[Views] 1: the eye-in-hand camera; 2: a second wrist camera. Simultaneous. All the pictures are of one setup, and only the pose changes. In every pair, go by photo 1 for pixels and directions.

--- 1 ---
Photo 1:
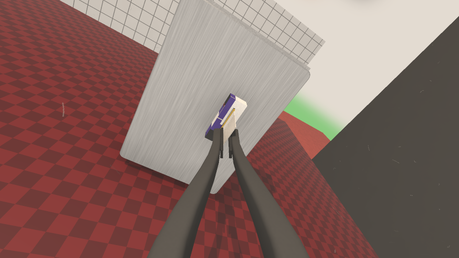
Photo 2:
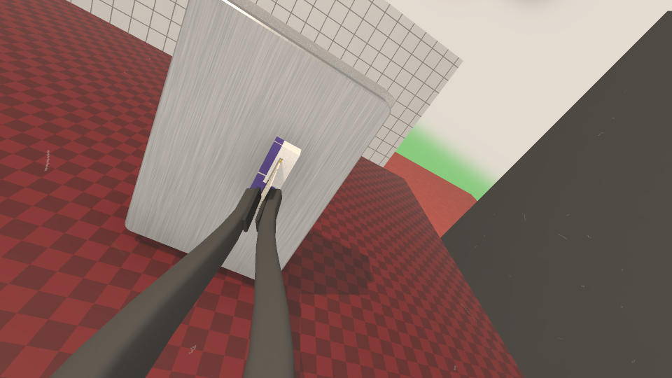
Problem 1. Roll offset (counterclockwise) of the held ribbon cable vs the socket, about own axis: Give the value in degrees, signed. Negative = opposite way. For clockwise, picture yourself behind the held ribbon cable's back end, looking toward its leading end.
0

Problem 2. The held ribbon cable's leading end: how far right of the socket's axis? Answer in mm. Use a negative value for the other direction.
0

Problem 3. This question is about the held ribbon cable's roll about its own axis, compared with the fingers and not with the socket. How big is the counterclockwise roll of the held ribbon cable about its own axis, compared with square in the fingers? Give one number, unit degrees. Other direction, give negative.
-29

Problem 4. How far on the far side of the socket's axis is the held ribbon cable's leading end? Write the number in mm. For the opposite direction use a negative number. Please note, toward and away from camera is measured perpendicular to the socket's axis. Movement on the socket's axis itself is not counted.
0

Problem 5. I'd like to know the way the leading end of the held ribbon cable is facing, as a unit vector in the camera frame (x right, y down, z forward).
[0.00, -0.48, 0.88]

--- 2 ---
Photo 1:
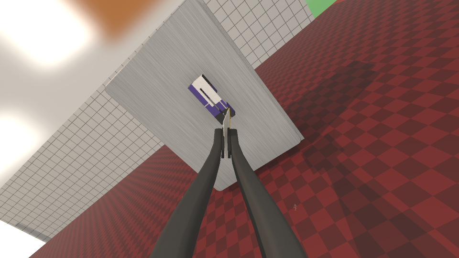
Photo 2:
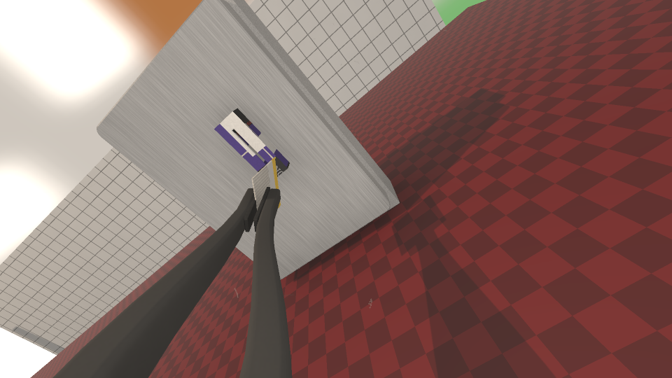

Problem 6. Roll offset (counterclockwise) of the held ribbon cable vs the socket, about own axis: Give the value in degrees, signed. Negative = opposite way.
-37

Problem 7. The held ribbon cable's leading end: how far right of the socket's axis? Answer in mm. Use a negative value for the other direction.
14

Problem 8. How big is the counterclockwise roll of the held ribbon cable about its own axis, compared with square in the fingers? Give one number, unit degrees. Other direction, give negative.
4

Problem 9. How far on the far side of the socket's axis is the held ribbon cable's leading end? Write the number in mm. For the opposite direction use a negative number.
13

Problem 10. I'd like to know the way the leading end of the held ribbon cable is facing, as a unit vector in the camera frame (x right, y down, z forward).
[0.14, -0.39, 0.91]

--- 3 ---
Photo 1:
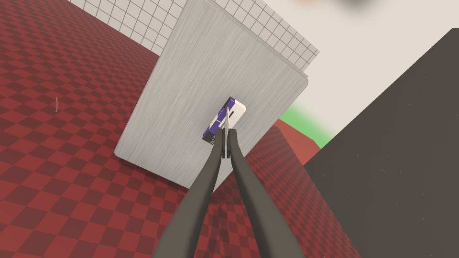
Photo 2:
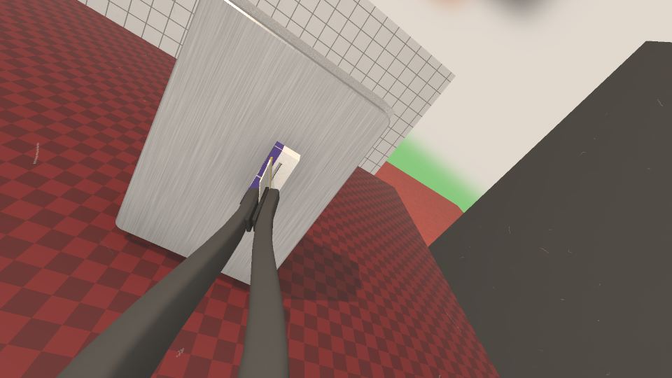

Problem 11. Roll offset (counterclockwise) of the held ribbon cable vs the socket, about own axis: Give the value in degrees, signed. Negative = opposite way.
25

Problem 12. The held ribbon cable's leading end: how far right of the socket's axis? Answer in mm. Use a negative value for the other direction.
1

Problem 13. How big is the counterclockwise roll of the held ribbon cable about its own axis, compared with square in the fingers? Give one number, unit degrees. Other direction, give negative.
-7

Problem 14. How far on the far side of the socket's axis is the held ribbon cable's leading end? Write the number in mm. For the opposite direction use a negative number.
-2

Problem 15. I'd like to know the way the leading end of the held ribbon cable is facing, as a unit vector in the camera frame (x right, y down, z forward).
[-0.01, -0.46, 0.89]

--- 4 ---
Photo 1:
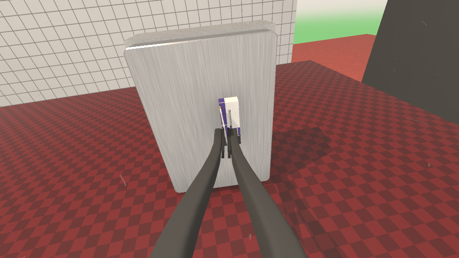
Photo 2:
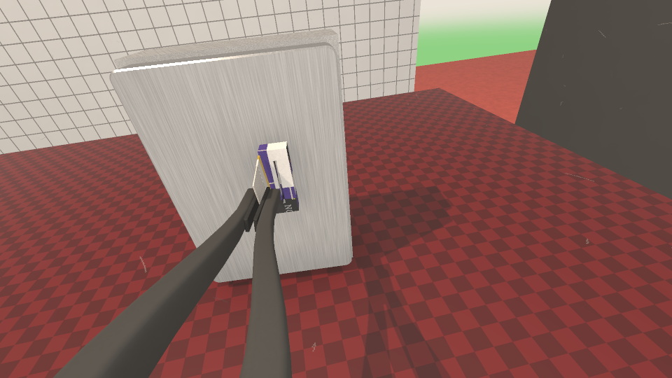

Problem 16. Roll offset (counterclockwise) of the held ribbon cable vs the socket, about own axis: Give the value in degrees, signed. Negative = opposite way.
4

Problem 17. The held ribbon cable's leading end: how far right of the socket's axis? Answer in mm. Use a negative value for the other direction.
-5

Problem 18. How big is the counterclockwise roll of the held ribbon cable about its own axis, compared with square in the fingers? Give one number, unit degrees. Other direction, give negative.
11

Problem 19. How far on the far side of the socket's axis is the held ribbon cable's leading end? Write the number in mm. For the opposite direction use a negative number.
-5

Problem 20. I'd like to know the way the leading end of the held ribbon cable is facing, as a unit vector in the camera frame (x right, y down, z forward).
[-0.13, -0.54, 0.83]

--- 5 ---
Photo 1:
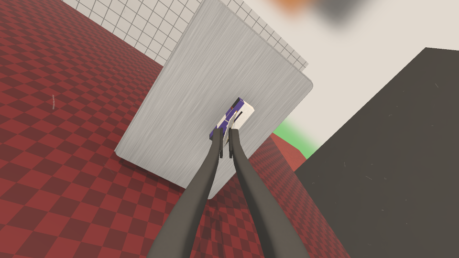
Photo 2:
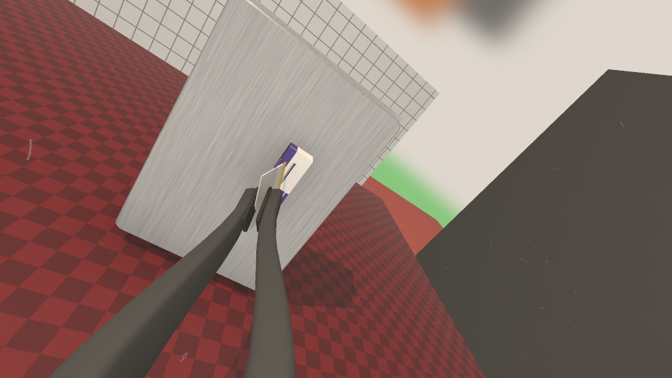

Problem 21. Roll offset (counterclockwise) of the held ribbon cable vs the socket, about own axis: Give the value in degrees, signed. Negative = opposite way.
20

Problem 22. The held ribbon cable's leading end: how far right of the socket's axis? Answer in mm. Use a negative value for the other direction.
0

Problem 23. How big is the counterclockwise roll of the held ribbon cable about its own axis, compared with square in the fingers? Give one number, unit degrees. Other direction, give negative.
-16

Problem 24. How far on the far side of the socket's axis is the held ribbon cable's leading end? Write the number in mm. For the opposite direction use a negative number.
0

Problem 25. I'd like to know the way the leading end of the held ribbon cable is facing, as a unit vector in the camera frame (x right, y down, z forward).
[0.21, -0.28, 0.94]

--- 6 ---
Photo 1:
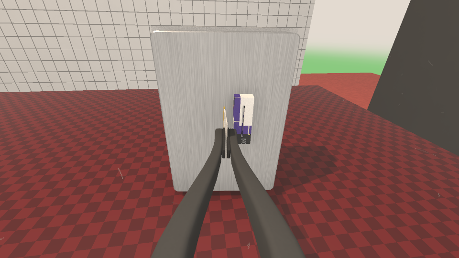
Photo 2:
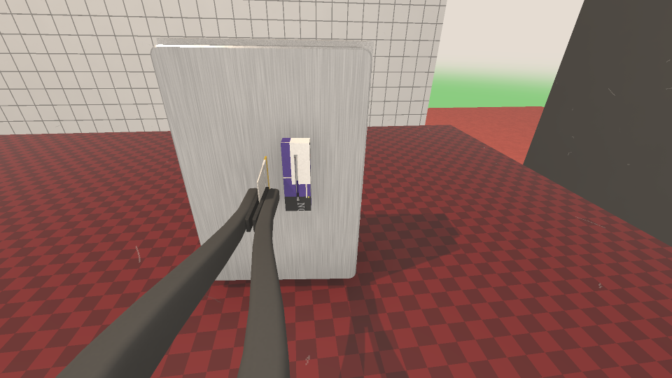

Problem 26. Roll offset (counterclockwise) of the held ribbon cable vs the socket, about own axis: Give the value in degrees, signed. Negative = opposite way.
0

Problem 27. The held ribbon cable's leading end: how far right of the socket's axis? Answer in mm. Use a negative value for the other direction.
-14

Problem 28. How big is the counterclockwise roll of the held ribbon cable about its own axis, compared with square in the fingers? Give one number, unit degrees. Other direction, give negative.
0

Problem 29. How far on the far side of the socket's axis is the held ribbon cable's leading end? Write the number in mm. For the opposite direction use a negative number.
-2

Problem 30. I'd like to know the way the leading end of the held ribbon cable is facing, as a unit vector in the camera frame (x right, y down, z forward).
[-0.08, -0.48, 0.87]
